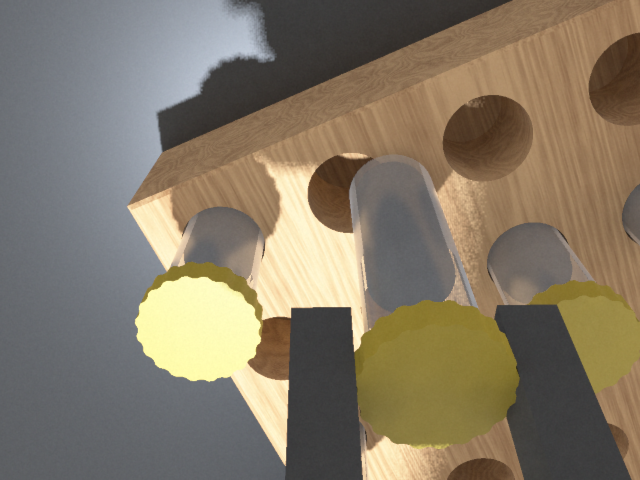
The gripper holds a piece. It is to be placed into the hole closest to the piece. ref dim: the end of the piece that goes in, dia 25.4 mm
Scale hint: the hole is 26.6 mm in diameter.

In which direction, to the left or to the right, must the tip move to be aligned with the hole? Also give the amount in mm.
left, 12.2 mm

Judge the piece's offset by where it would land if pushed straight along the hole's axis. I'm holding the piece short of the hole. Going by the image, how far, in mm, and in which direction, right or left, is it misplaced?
12.2 mm, right

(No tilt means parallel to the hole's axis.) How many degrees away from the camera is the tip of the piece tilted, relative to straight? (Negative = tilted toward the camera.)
-3.7°

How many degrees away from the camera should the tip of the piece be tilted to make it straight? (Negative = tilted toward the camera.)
3.7°

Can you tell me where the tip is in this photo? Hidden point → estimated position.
[391, 192]

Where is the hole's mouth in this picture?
[350, 194]

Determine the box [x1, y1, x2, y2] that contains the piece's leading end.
[353, 157, 428, 225]

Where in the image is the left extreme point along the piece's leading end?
[354, 198]

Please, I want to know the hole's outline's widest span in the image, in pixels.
87 px

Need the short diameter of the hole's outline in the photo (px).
80 px

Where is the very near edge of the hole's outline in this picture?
[343, 153]

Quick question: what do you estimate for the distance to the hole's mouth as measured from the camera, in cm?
20.7 cm

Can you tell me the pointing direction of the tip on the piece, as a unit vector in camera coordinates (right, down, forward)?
[-0.01, -0.50, 0.87]

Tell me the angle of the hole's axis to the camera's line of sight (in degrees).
22.4°

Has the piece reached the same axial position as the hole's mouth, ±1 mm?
yes
